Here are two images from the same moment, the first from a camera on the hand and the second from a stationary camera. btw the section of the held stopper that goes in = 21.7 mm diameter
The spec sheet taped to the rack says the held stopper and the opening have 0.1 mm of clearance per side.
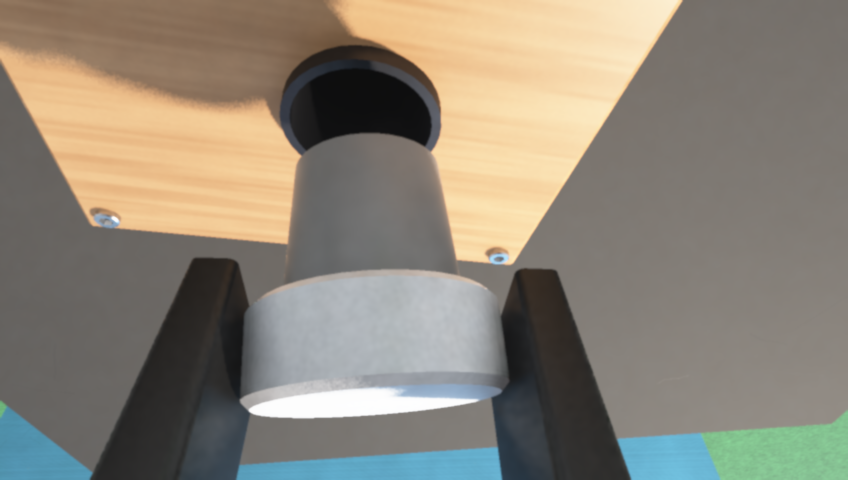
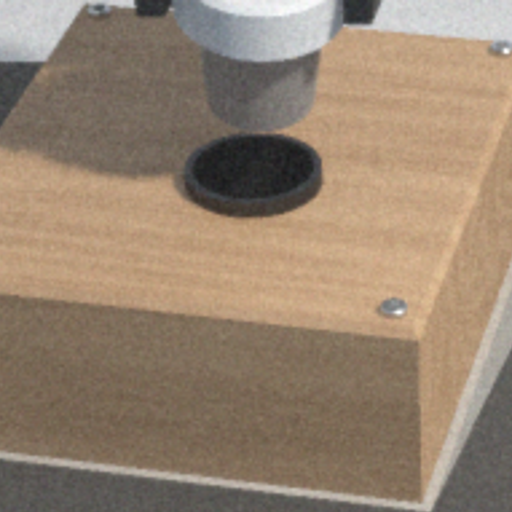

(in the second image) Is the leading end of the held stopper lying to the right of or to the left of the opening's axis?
right
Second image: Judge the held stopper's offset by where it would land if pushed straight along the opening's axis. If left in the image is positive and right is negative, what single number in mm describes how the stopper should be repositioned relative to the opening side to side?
+2.1 mm
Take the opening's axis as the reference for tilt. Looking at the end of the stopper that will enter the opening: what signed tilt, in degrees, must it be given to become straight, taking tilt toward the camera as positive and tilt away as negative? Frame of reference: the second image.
12°
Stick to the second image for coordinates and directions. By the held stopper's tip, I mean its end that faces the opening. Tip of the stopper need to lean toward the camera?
Yes
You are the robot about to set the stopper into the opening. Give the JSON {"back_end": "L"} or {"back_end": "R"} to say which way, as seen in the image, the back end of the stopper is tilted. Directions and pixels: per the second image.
{"back_end": "R"}
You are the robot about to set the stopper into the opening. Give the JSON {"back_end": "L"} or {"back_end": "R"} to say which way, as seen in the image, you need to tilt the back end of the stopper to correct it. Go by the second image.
{"back_end": "L"}
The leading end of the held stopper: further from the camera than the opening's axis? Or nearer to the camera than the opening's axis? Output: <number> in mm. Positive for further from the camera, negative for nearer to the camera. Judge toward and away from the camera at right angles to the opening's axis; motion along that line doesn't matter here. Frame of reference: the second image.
+3.0
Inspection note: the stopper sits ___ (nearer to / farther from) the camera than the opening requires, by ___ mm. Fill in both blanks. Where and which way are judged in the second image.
Farther from, 3.0 mm
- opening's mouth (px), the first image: (361, 126)
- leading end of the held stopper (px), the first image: (367, 173)
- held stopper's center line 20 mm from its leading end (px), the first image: (374, 316)
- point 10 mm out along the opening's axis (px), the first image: (358, 175)
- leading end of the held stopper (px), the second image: (260, 94)
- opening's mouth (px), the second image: (253, 166)
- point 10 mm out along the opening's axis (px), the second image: (249, 117)
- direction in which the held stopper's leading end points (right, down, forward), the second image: [-0.05, 0.60, 0.80]
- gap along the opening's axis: 12.6 mm
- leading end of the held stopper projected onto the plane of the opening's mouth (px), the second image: (264, 157)
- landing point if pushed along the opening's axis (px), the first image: (371, 110)
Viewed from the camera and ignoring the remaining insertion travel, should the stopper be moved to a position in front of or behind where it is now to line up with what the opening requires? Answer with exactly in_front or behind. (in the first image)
behind
